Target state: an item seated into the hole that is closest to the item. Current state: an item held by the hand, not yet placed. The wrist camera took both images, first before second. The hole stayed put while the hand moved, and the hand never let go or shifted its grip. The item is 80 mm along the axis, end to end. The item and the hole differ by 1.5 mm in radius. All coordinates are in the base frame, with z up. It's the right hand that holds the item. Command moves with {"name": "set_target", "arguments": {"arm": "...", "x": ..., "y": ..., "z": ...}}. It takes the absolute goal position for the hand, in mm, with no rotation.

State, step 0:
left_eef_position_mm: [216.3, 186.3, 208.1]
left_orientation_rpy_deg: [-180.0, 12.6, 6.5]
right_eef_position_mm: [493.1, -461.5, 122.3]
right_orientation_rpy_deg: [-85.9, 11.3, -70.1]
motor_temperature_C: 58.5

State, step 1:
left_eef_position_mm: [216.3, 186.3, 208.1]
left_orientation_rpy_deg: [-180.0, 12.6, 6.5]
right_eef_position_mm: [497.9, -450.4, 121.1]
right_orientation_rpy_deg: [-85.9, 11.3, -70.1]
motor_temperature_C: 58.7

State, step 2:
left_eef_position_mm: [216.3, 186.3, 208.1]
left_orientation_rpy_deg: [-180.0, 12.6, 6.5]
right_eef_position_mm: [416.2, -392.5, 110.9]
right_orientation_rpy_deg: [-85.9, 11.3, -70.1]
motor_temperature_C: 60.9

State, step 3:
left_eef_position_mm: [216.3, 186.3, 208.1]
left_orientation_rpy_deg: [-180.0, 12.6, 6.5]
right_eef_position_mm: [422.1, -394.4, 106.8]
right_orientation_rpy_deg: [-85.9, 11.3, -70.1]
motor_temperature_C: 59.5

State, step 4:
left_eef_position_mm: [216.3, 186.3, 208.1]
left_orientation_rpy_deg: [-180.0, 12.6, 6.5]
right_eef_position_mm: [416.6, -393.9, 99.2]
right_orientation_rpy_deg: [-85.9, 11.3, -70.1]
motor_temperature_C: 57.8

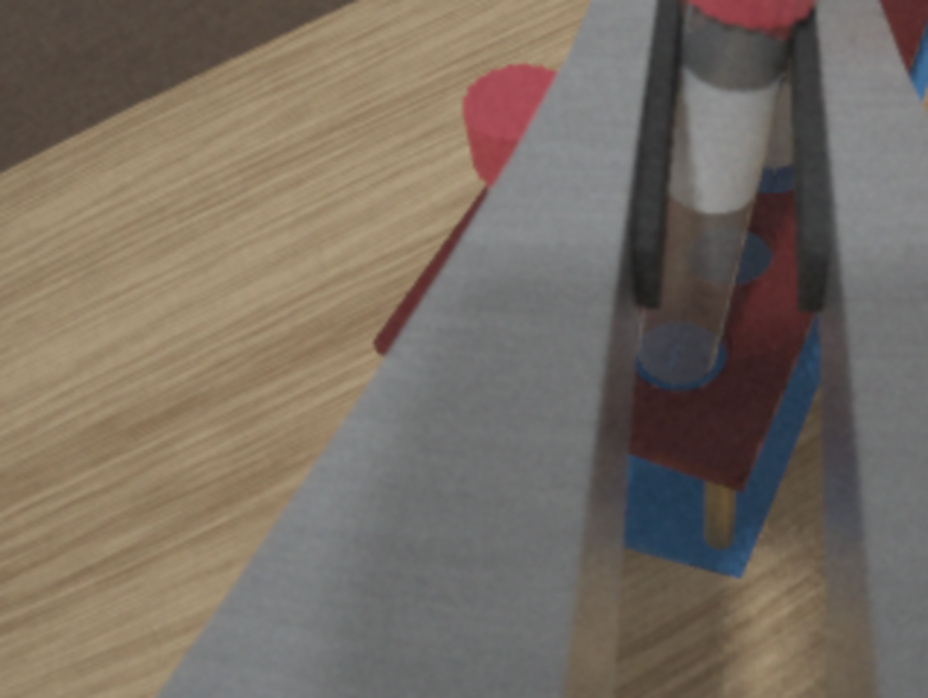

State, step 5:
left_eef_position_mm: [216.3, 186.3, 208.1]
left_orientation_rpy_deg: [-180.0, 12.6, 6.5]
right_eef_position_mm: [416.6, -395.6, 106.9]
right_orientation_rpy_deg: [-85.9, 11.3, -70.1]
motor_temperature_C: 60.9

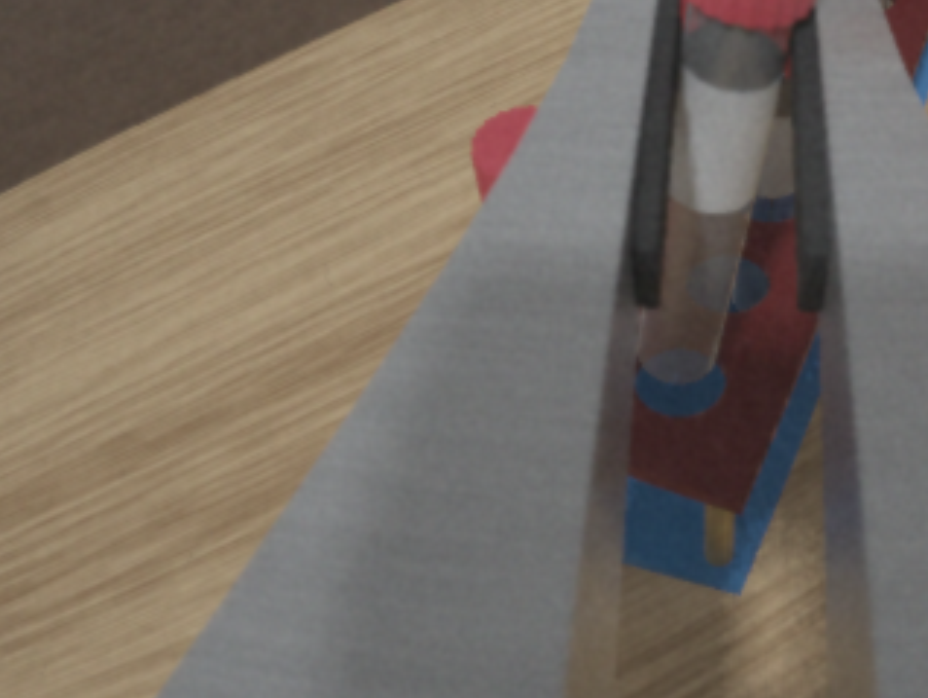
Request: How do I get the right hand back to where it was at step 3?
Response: {"name": "set_target", "arguments": {"arm": "right", "x": 422.1, "y": -394.4, "z": 106.8}}
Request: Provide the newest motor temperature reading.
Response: 60.9 C
